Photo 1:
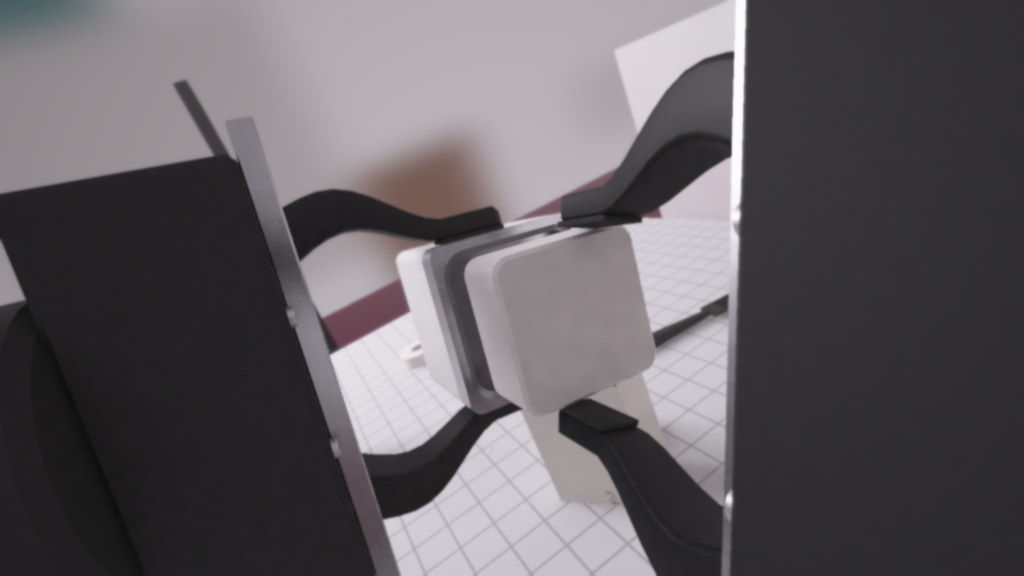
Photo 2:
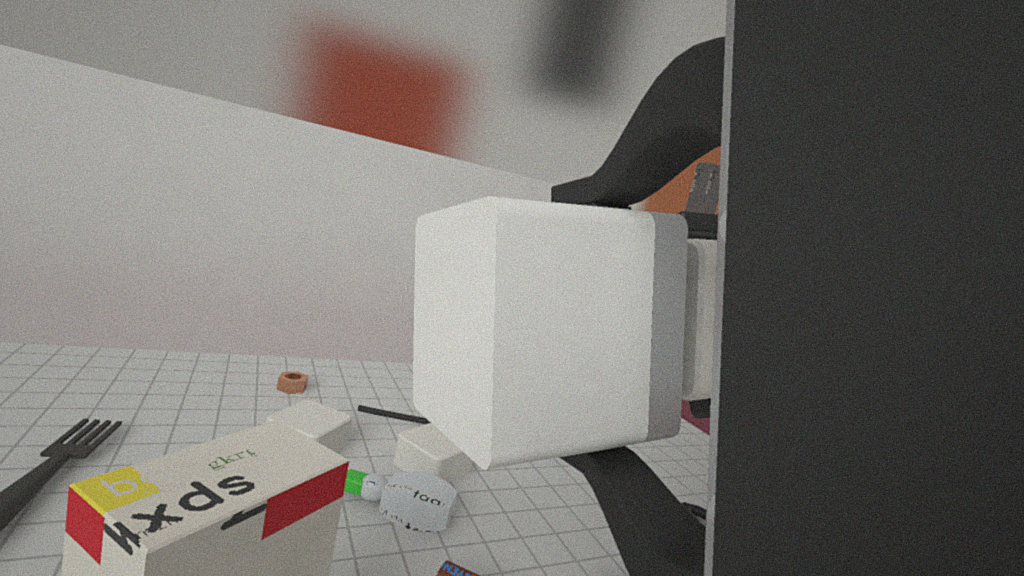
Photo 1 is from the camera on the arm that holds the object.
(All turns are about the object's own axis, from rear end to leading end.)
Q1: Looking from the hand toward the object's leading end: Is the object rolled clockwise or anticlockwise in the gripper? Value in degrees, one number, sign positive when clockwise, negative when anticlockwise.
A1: -16.3
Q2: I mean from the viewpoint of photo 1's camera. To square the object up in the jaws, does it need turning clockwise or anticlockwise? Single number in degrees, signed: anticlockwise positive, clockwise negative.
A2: -16.3
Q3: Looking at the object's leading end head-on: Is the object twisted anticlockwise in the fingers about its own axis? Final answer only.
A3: no
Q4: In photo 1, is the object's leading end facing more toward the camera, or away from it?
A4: away
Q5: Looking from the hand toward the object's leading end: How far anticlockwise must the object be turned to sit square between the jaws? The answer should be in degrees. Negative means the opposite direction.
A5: -16.3
